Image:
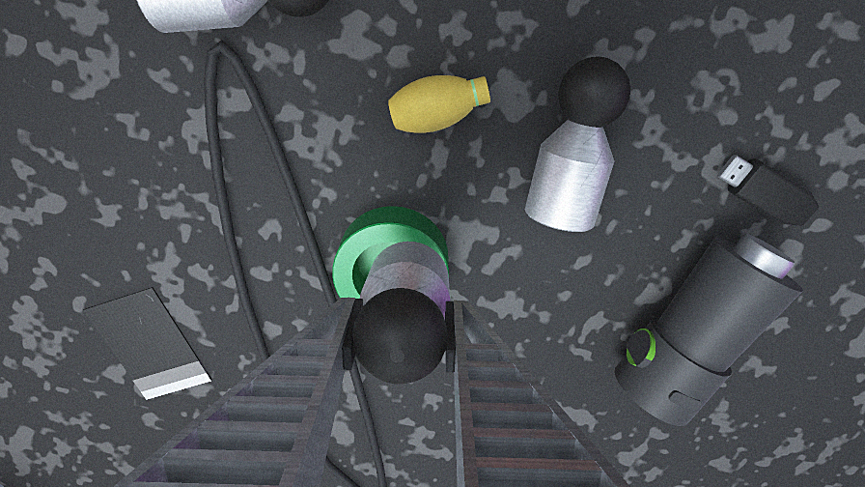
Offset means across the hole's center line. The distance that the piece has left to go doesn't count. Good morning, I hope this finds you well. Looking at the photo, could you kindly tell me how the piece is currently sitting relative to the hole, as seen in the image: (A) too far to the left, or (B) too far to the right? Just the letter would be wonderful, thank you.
B
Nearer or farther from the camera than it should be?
nearer
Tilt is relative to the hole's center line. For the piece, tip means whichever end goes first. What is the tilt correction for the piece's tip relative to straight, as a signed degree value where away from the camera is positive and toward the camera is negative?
-11.1°
